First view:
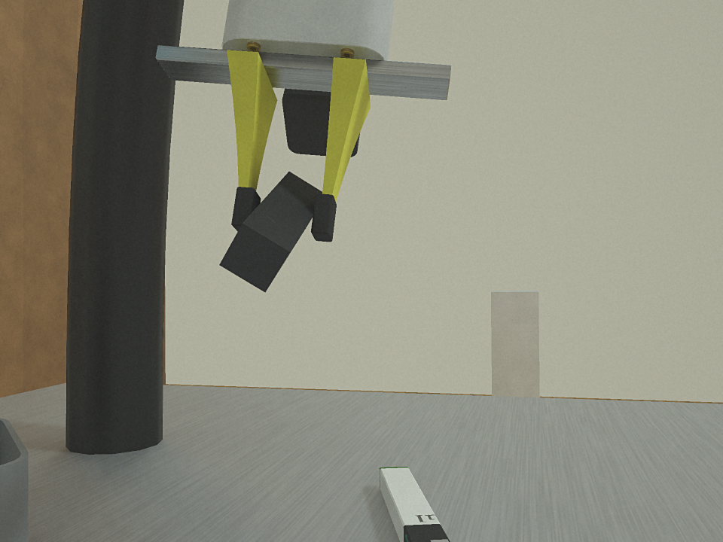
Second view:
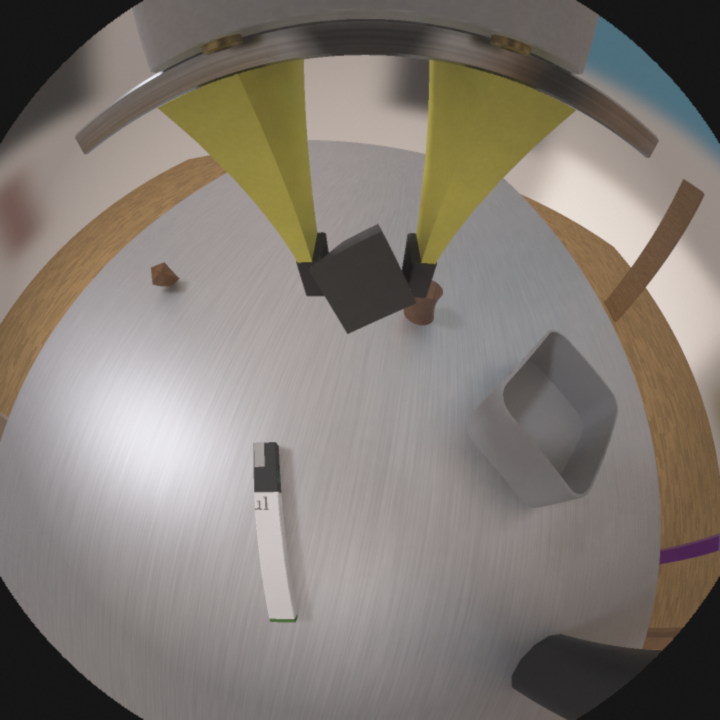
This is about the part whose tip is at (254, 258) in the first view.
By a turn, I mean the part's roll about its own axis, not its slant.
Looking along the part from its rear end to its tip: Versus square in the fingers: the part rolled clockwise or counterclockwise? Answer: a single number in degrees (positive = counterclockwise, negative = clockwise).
27.9
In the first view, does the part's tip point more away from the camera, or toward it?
Toward
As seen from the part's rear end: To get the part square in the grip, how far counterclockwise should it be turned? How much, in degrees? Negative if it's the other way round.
-27.9
